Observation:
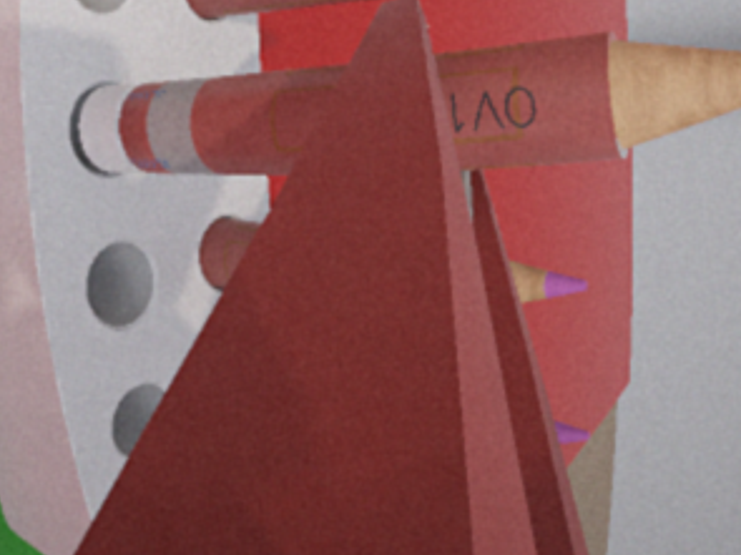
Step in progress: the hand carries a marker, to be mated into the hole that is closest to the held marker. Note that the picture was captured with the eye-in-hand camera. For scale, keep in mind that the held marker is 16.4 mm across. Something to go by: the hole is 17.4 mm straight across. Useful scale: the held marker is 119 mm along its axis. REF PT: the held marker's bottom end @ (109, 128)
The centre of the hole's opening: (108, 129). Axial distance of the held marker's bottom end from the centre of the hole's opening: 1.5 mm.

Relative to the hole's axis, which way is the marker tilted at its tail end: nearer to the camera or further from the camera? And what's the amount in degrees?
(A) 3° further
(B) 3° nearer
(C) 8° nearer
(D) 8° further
A

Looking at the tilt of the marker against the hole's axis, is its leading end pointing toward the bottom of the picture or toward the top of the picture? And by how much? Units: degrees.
3° down

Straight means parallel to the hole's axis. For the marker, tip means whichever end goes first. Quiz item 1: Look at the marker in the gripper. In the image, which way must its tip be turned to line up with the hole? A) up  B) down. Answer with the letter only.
A
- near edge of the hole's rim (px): (71, 127)
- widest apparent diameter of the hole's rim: 90 px
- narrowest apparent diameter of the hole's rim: 69 px
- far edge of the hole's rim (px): (141, 131)
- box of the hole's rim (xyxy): [71, 84, 141, 174]
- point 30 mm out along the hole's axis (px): (218, 133)
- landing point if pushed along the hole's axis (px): (104, 128)
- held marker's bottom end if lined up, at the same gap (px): (112, 129)
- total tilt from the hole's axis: 4°
